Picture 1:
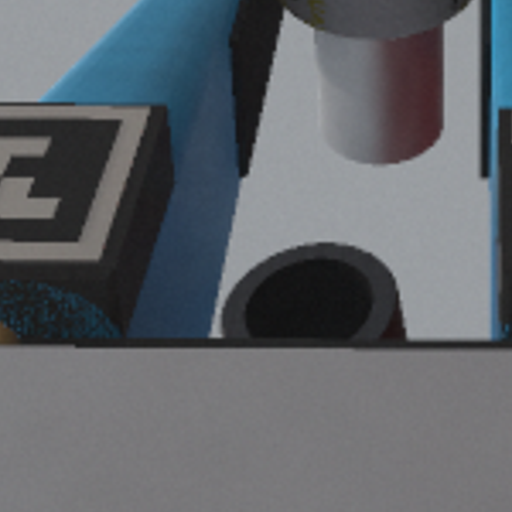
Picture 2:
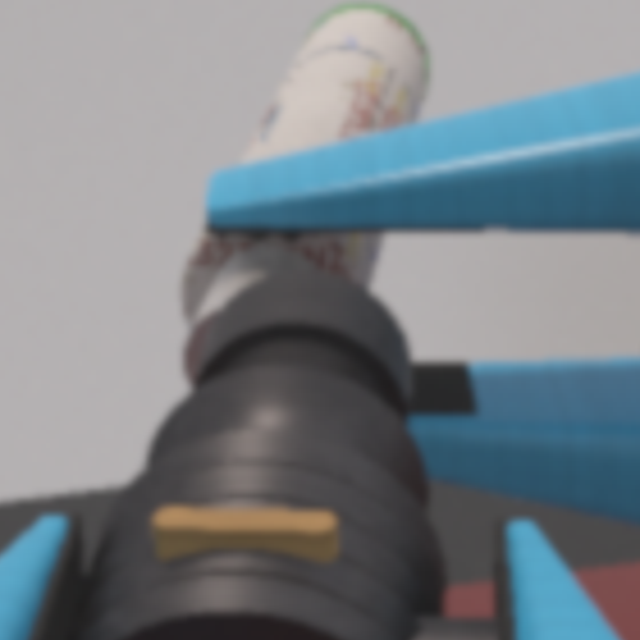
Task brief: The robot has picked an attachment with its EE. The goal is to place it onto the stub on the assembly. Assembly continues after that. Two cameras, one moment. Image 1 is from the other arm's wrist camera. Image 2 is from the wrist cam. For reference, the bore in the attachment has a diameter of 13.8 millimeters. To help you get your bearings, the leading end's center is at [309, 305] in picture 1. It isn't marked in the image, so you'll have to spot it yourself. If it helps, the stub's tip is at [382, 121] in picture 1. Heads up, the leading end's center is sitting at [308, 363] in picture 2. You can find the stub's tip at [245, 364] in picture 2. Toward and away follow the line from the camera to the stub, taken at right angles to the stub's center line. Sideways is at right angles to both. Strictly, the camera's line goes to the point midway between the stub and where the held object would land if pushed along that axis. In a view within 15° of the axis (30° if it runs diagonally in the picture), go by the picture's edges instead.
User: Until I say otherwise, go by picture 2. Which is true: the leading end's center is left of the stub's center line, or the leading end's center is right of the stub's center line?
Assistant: right

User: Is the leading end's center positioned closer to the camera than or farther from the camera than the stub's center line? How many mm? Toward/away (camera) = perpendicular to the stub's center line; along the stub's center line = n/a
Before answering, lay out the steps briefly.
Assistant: Picture 2: leading end at [308, 363], stub at [245, 364]
Picture 1: leading end at [309, 305], stub at [382, 121]
Let g be the gap along the axis, d the offset away from picture 2's camera, and s the offset to the right in picture 2
s ≈ 5.5 mm
In picture 2 it looks -2.2 mm out along the axis: 0.4 g + 0.92 d - 0.03 s = -2.2
In picture 1 it looks 19.0 mm out along the axis: 0.74 g - 0.18 d + 0.65 s = 19.0
Solving: g = 18.4 mm, d = -10.2 mm
=> 10.2 mm closer

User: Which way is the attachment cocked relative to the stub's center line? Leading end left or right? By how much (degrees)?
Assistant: 4 deg left

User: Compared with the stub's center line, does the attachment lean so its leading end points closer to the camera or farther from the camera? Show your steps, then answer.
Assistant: If it were straight, the attachment would be seen about 23° from end-on
It's seen about 29° from end-on
Its back end leans 29 - 23 = 6° farther from the camera, so its leading end points closer to the camera
=> closer
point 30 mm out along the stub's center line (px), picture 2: [195, 490]
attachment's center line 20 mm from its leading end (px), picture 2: [288, 478]
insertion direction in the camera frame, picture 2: [0.05, -0.43, 0.90]
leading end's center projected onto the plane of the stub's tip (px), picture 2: [330, 295]
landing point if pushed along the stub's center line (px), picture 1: [299, 179]

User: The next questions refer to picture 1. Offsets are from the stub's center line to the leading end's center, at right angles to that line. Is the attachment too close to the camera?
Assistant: Yes.

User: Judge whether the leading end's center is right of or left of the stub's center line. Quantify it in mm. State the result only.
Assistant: 8.6 mm left

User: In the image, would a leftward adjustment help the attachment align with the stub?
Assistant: No
